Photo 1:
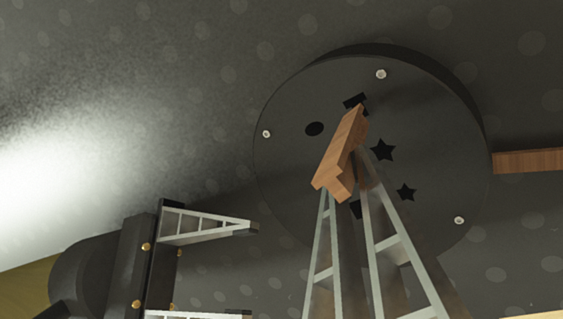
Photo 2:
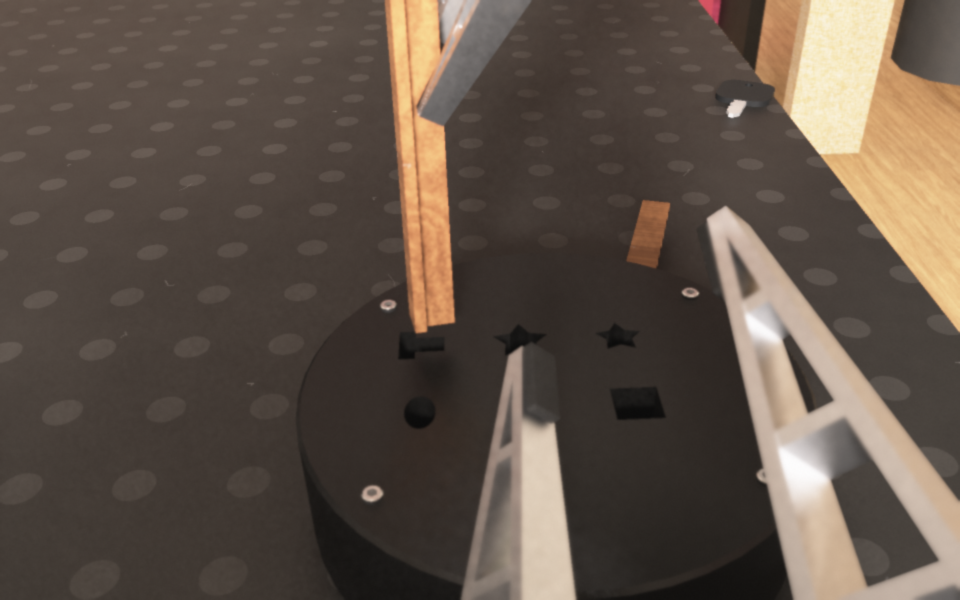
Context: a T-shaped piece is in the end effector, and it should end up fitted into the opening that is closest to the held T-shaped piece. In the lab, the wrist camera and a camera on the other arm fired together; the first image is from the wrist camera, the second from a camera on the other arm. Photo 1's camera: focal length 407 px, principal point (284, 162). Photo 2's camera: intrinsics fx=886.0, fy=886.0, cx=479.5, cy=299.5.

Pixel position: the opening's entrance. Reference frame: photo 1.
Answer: (358, 107)
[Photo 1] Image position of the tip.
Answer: (358, 117)
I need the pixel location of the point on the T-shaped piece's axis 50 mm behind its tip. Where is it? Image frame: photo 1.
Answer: (346, 153)
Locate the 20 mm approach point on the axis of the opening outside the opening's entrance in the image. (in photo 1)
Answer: (349, 120)
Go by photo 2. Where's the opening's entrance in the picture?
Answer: (421, 344)
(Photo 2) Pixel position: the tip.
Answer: (432, 320)
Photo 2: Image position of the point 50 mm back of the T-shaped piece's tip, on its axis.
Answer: (420, 129)
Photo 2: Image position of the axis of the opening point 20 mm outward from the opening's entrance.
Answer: (416, 280)
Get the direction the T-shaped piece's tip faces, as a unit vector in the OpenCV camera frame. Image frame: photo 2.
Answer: [0.03, 0.89, 0.45]
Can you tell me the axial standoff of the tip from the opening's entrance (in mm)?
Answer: 7.3 mm
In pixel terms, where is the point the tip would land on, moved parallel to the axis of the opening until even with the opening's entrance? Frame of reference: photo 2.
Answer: (434, 343)
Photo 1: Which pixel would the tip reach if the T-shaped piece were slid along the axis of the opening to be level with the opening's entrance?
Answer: (361, 113)
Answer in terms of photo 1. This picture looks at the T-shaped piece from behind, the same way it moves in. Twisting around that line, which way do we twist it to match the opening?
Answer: Clockwise.
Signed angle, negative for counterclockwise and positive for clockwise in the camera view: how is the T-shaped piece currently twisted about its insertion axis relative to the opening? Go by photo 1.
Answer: -10.8°
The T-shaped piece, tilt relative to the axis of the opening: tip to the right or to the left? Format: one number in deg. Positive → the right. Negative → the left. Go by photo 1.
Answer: -6.2
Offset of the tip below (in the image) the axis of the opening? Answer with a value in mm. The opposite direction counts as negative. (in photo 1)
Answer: 2.6
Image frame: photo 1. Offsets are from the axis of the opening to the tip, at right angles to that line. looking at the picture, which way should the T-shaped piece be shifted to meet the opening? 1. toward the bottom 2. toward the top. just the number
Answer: 2
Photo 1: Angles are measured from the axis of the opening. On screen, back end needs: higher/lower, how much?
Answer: Lower, 4.5°
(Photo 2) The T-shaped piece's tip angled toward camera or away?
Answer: toward
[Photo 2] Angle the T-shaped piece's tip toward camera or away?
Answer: away
